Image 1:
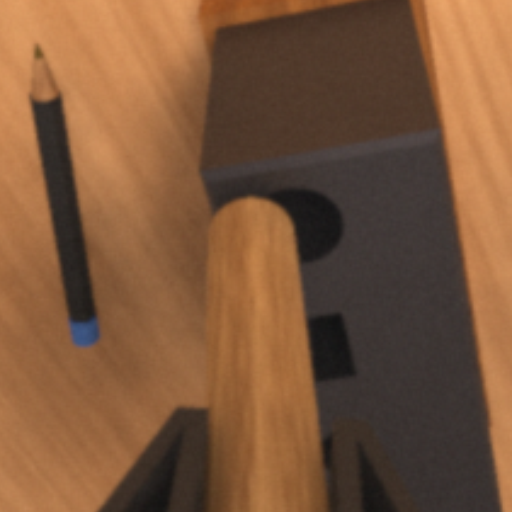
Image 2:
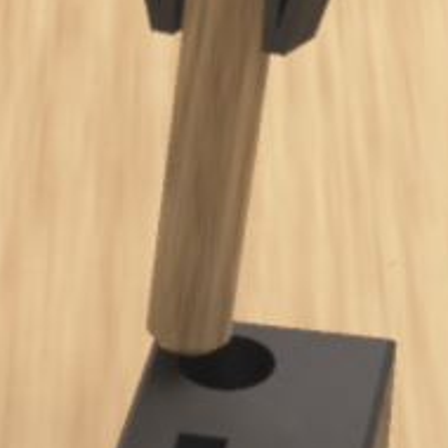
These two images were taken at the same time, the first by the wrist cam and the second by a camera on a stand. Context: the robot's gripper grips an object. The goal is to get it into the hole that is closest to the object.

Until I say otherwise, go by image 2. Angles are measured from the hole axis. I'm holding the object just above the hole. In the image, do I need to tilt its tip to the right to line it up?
Yes
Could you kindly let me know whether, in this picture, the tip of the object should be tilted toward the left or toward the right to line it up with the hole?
The tip should be tilted toward the right.
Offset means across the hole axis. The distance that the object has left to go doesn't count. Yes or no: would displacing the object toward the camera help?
Yes
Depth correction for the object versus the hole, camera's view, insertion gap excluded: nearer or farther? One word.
nearer
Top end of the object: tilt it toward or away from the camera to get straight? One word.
toward
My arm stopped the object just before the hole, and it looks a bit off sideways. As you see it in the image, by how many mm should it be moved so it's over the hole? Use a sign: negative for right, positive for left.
-8 mm
